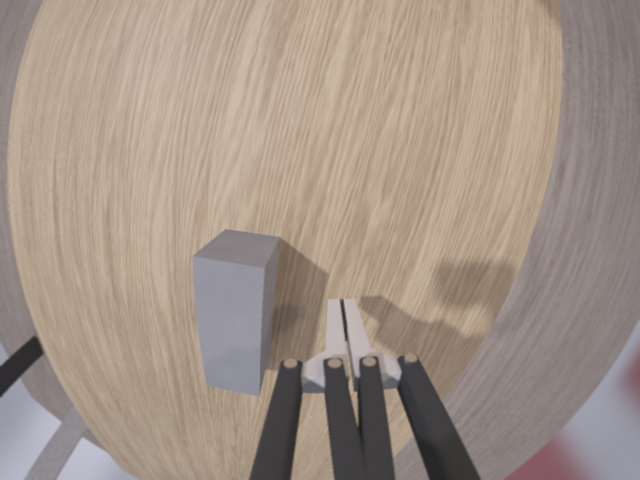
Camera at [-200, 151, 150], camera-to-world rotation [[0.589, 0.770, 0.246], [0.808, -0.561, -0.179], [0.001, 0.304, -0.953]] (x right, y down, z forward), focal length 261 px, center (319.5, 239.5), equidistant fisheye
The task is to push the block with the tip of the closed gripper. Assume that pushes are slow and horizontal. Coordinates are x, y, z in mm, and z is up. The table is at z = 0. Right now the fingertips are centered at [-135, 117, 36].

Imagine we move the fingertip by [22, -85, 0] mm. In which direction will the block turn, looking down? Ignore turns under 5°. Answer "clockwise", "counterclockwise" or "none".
clockwise

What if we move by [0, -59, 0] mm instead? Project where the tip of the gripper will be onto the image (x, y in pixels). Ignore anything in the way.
[257, 354]

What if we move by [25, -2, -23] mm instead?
[358, 315]

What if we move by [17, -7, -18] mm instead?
[345, 316]
